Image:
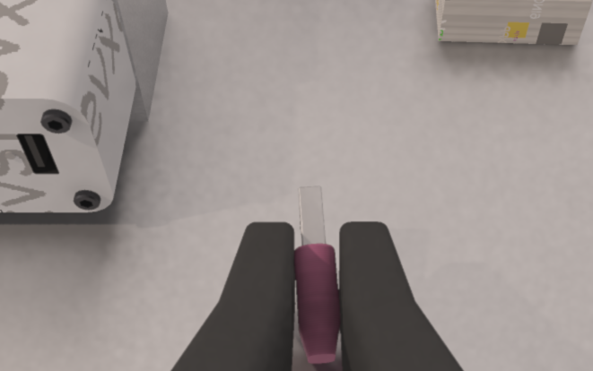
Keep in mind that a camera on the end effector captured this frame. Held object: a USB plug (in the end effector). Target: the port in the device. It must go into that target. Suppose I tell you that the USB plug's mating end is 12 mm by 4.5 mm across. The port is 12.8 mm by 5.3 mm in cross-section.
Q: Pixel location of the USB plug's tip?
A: (309, 196)
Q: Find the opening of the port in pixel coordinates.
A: (38, 154)
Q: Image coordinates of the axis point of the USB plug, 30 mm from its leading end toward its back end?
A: (321, 349)
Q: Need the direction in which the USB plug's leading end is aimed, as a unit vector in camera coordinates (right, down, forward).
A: [-0.07, -0.90, 0.42]
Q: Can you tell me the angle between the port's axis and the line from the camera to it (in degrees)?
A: 54 deg
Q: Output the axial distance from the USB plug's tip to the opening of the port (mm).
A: 3.9 mm
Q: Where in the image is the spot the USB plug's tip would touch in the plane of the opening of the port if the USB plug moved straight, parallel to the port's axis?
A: (309, 181)
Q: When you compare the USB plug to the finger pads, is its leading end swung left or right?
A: left
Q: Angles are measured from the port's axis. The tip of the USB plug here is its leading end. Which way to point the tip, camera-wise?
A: Away from the camera.
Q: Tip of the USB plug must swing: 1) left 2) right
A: 2
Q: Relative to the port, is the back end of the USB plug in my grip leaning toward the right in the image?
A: Yes
